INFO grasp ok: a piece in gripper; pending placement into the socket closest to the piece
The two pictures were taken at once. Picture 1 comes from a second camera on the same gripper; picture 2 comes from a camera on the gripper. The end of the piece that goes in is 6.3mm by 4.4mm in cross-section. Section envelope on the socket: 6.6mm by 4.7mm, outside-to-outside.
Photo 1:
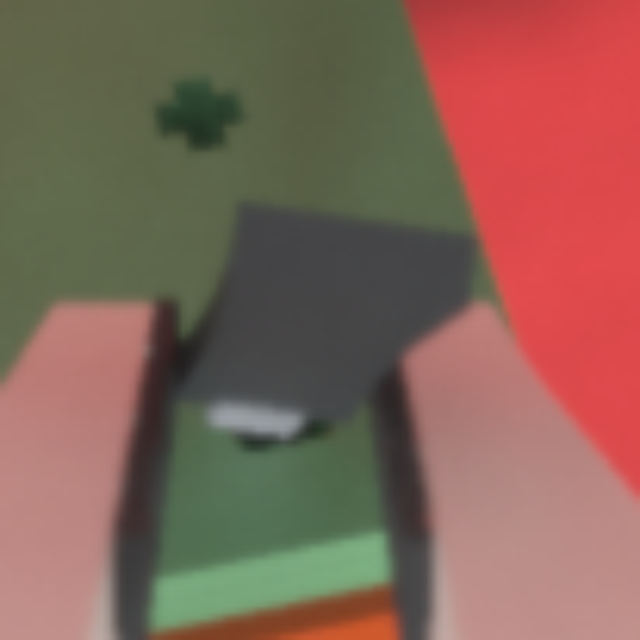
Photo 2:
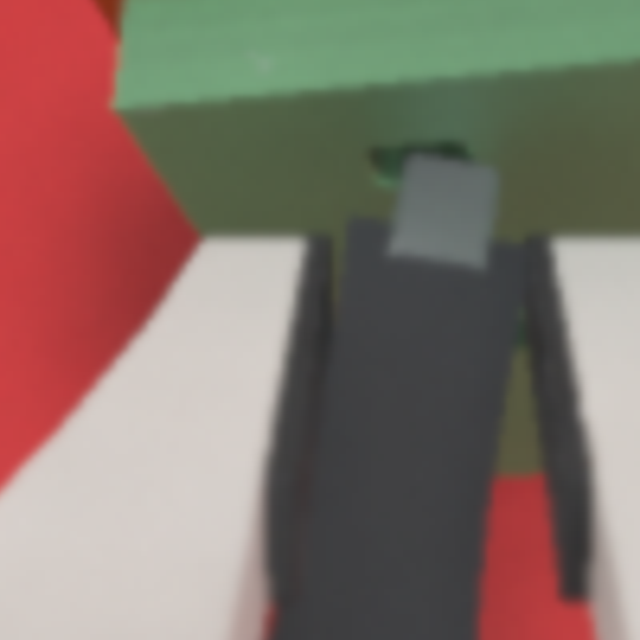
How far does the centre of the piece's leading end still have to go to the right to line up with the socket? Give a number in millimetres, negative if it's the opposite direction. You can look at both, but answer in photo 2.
-1.9
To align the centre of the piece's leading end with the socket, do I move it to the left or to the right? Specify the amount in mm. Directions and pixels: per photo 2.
Left, 1.9 mm
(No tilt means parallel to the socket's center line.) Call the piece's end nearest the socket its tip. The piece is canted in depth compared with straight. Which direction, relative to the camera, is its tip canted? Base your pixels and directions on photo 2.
Away from the camera
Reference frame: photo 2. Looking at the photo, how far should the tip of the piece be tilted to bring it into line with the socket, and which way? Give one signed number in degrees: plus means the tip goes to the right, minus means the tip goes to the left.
-5°
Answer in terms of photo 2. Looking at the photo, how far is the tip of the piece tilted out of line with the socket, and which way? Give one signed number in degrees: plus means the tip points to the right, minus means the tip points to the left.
5°
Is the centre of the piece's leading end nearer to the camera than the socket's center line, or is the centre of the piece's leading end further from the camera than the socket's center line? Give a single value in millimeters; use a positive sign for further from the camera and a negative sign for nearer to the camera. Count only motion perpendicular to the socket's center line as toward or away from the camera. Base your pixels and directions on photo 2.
+0.2
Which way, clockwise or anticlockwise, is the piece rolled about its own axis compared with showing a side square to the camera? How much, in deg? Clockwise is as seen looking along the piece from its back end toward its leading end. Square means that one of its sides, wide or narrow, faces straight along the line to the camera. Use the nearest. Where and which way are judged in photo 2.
Unclear from this view: probably between 15 degrees clockwise and 16 degrees anticlockwise. A closer look or another angle would help.
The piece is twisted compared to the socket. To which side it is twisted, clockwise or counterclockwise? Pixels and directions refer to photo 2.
Clockwise
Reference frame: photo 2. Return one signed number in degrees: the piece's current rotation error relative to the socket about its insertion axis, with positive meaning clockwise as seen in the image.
19
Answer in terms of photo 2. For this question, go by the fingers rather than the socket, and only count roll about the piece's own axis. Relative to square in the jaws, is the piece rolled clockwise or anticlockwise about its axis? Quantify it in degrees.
Clockwise, 7 degrees
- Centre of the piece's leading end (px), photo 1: [253, 399]
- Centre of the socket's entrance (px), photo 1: [280, 412]
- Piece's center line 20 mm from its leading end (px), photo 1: [288, 350]
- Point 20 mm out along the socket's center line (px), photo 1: [293, 258]
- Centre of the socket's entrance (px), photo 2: [421, 164]
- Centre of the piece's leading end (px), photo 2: [449, 184]
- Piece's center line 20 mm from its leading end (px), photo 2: [413, 403]
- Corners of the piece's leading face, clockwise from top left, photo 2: [405, 151], [501, 167], [492, 216], [397, 201]
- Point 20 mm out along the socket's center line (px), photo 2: [408, 445]
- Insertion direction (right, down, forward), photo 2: [0.04, -0.89, 0.46]
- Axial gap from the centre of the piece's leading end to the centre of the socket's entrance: 1.2 mm
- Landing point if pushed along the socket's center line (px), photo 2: [450, 167]
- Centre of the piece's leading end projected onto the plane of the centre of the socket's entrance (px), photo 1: [252, 407]
